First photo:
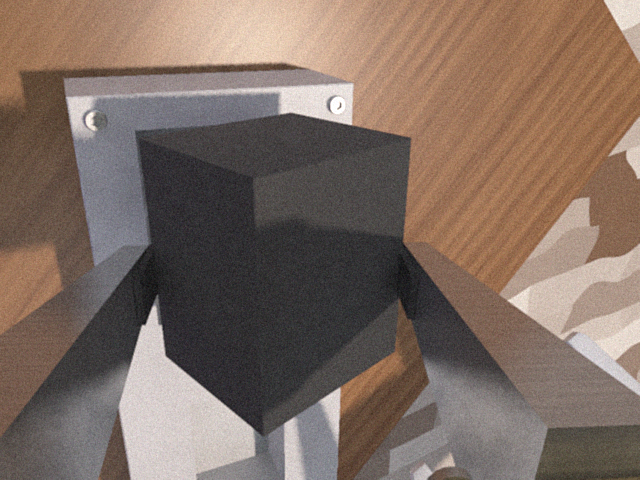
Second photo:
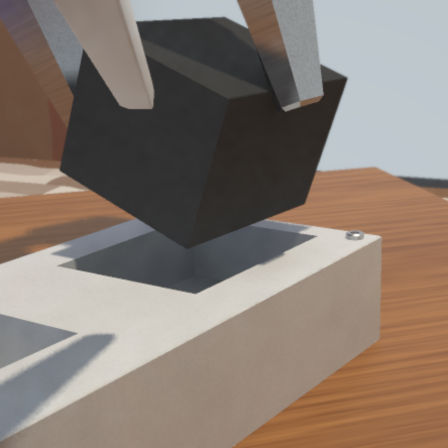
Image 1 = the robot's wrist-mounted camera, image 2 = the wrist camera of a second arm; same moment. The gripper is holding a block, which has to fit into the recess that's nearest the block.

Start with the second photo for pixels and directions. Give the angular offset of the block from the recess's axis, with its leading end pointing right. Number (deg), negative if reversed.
-16.6
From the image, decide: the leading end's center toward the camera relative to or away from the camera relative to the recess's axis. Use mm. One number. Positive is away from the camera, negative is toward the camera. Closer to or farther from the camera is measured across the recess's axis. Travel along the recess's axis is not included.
6.0
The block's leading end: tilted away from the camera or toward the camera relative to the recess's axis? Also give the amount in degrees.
12.4° away
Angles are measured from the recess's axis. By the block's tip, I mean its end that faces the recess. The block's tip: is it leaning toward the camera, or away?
away
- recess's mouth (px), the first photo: (229, 224)
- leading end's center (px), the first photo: (228, 231)
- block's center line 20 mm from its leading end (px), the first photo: (281, 256)
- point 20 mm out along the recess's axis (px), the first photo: (250, 253)
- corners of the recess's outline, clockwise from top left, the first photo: (134, 130), (302, 118), (301, 296), (158, 325)
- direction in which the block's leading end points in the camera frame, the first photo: [-0.70, -0.29, 0.65]
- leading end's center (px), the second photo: (189, 189)
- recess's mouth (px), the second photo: (193, 250)
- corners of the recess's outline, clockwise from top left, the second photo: (56, 265), (191, 216), (318, 236), (195, 294)
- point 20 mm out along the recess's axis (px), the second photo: (189, 175)
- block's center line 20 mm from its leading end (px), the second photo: (208, 120)
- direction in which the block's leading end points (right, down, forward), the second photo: [-0.30, 0.83, 0.47]
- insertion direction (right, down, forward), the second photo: [0.01, 0.94, 0.33]
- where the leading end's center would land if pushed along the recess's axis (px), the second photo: (192, 244)
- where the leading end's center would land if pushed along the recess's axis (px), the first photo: (214, 210)
